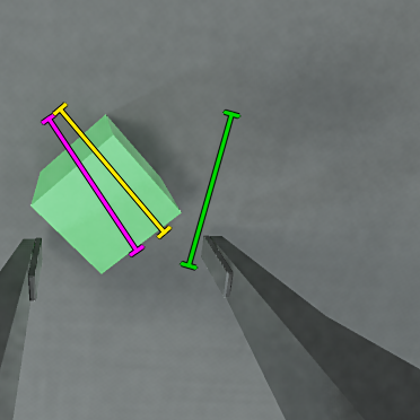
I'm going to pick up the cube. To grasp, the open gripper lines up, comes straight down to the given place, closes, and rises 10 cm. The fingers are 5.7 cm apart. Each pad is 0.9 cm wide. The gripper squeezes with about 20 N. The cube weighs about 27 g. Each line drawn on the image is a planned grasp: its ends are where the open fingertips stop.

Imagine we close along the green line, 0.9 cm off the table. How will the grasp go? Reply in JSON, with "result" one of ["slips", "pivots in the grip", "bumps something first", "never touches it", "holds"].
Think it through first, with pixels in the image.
Open fingertips: (188, 265) and (231, 114)
Way in: clear.
Between the pads: nothing. They close 1.1 cm to the side of it.
Answer: {"result": "never touches it"}
